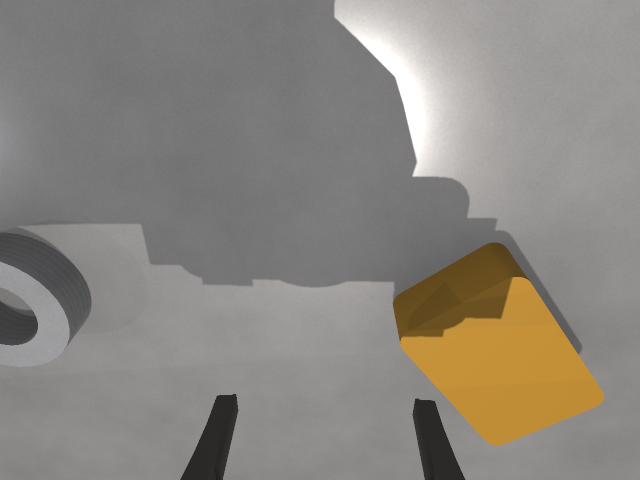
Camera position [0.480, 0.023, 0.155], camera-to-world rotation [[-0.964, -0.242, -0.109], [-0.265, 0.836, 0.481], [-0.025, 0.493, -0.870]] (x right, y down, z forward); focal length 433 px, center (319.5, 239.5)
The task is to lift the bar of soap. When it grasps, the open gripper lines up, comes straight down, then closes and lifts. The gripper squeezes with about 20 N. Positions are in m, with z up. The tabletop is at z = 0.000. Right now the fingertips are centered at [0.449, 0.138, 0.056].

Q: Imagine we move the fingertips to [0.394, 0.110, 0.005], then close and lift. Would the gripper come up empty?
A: Yes

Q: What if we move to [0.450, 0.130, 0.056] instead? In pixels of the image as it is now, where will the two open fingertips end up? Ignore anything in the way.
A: [237, 384] and [418, 389]

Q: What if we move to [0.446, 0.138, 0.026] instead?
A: [260, 341] and [408, 344]
